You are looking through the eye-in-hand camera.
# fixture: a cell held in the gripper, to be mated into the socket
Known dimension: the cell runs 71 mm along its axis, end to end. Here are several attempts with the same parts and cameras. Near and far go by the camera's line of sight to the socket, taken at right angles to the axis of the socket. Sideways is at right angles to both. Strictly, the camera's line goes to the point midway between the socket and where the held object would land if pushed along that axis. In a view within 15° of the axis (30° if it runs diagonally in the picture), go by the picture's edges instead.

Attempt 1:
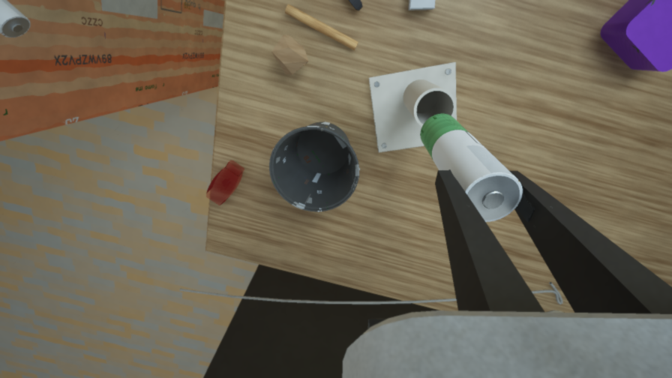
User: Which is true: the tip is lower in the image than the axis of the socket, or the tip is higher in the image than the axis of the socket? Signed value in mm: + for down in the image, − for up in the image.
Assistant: 9
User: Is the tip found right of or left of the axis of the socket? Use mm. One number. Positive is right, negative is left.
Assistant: 0
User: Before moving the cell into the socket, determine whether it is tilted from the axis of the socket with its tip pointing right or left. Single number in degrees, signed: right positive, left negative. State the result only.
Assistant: -4
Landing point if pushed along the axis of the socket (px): (432, 124)
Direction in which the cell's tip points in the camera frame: [0.02, -0.50, 0.86]

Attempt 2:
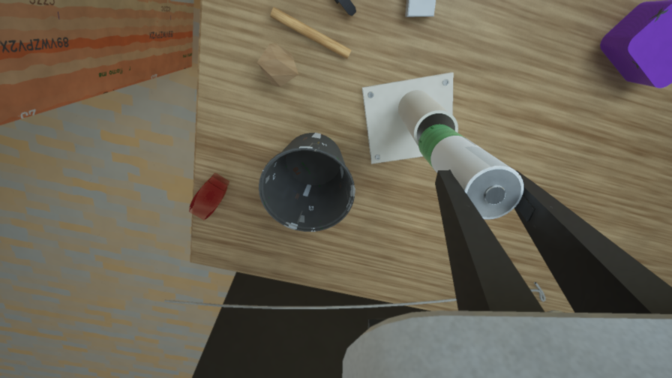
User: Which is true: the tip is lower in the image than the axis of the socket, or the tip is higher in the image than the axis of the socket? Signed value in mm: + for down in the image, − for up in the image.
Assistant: 5
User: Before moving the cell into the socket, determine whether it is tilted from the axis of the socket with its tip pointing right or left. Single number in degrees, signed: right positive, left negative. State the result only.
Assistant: 0
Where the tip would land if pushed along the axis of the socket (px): (435, 140)
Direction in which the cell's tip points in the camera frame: [0.01, -0.40, 0.92]

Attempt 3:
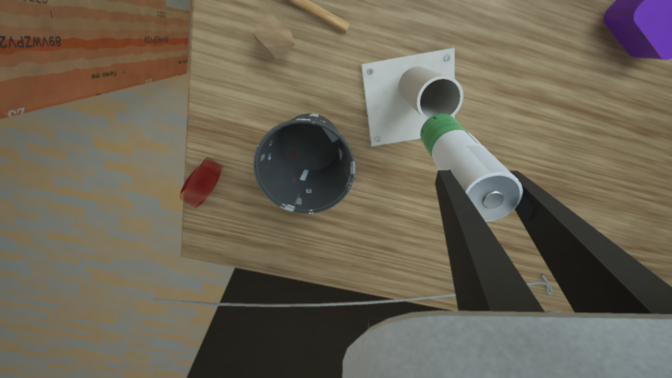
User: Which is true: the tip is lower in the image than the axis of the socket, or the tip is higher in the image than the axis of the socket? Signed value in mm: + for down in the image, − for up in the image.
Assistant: 17
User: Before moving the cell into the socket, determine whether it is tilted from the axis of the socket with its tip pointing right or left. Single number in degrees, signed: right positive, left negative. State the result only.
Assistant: 1
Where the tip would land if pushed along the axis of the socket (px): (437, 130)
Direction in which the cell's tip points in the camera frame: [0.02, -0.50, 0.86]

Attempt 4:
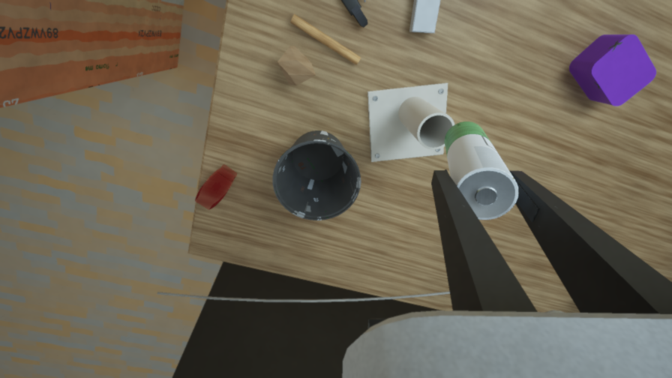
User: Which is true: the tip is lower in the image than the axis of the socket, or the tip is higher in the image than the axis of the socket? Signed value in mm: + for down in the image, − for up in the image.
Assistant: -4
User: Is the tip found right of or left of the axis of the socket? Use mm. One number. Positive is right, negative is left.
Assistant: 5
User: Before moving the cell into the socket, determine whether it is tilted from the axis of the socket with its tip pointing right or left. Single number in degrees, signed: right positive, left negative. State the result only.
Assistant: 17
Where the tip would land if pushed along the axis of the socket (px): (444, 125)
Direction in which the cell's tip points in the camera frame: [0.26, -0.42, 0.87]

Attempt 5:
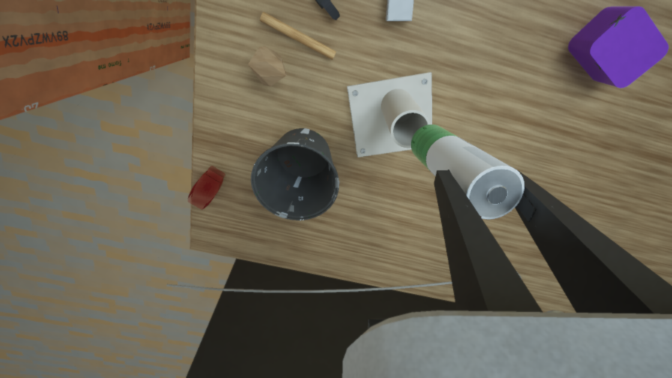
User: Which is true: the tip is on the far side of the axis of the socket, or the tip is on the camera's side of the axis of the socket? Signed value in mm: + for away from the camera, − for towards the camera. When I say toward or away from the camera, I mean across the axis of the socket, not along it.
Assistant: 4
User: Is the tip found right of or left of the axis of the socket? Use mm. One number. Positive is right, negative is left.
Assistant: 5
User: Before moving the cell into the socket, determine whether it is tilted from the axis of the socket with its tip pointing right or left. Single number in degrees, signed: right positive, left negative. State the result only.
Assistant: -8
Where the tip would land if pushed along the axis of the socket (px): (420, 129)
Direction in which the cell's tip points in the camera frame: [-0.06, -0.40, 0.91]

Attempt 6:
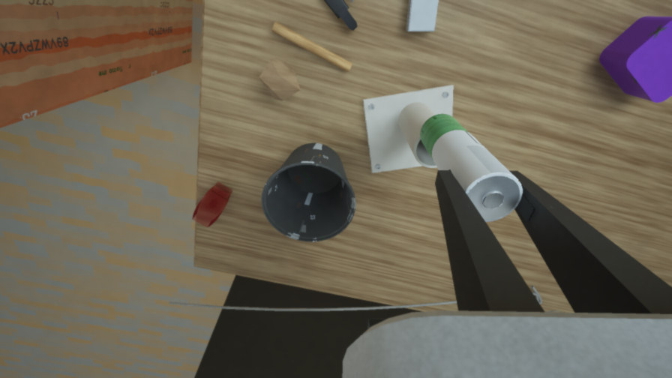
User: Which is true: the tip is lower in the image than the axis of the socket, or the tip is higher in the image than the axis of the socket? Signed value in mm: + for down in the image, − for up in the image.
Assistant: -11
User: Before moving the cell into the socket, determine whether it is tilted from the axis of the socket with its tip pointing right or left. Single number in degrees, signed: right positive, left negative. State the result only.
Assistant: 0
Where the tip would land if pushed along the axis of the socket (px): (438, 130)
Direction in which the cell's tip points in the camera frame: [0.02, -0.50, 0.86]

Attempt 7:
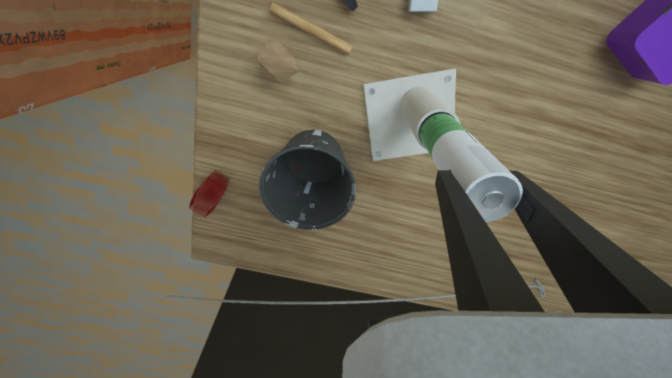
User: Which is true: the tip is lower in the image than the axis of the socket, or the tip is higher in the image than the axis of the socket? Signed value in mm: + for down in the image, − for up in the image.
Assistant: 0
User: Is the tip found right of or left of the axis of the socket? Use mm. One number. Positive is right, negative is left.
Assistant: 0
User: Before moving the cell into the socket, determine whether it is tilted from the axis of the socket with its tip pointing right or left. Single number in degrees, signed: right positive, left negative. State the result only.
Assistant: 0
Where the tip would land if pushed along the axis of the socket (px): (438, 130)
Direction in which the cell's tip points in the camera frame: [0.02, -0.50, 0.86]
